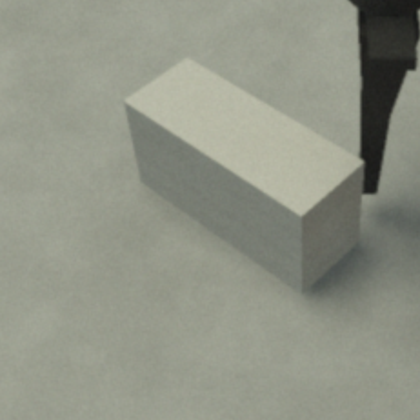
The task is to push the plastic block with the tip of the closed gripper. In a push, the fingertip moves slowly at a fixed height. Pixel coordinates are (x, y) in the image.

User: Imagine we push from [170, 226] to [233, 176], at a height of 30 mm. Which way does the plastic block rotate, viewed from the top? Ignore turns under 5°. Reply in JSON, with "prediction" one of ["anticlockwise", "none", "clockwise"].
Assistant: {"prediction": "none"}
